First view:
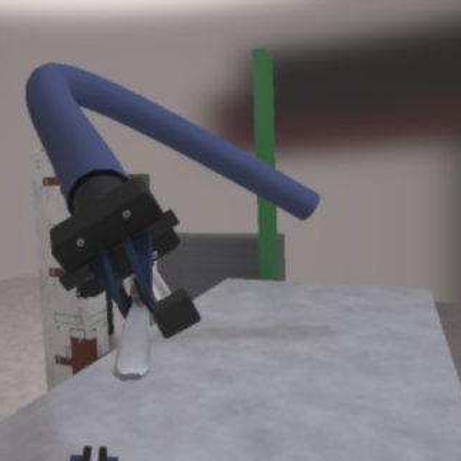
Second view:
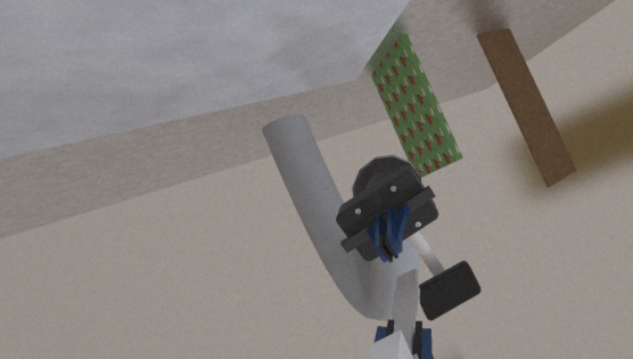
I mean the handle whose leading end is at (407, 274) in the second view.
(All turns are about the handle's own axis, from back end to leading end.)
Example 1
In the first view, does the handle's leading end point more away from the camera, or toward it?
toward
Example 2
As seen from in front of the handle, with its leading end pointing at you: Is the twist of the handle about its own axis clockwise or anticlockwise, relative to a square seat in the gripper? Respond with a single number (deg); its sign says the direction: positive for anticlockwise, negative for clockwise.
-29
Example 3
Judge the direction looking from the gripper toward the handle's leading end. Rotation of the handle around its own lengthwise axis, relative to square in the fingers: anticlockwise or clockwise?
anticlockwise
